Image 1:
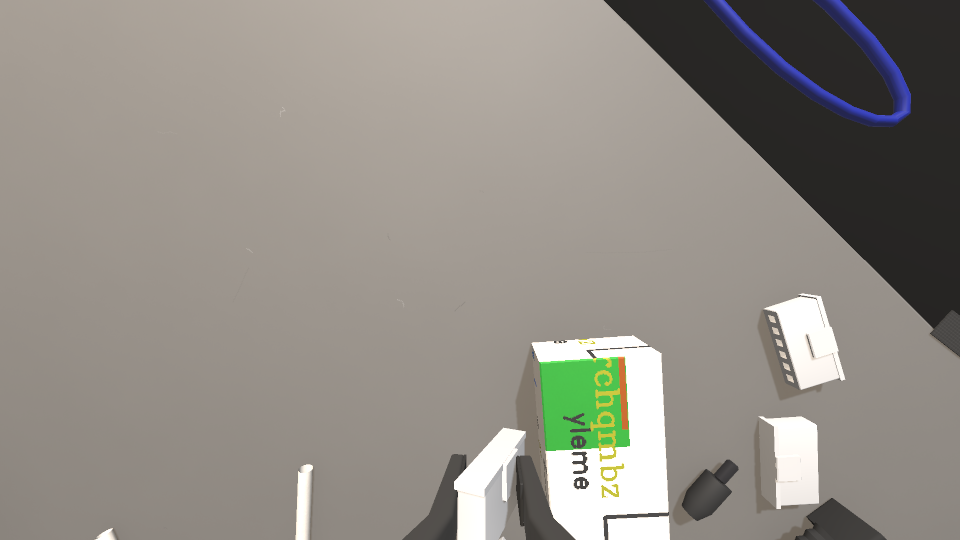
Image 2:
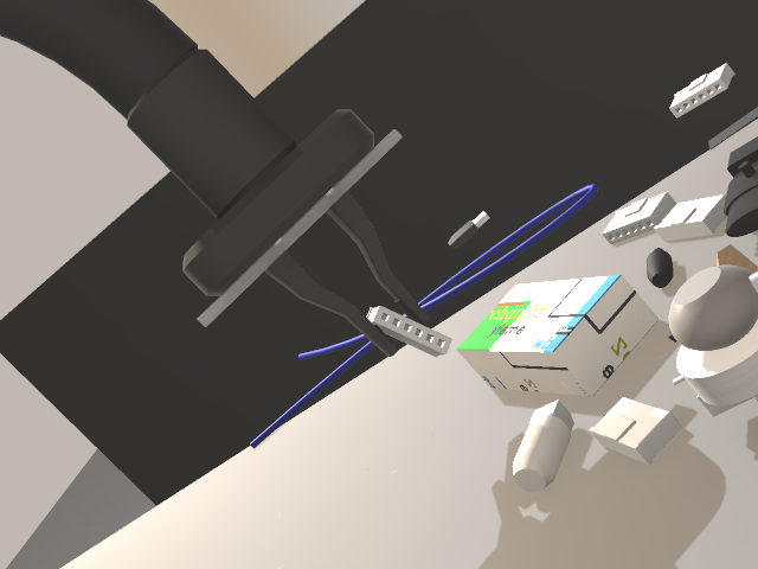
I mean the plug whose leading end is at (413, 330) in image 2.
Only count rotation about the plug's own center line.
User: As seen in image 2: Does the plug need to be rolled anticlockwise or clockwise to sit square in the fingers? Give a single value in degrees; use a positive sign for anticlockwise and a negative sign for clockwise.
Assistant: -21
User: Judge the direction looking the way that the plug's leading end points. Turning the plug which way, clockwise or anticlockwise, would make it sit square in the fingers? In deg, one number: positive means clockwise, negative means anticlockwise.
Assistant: -21
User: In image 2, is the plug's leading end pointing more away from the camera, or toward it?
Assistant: Toward
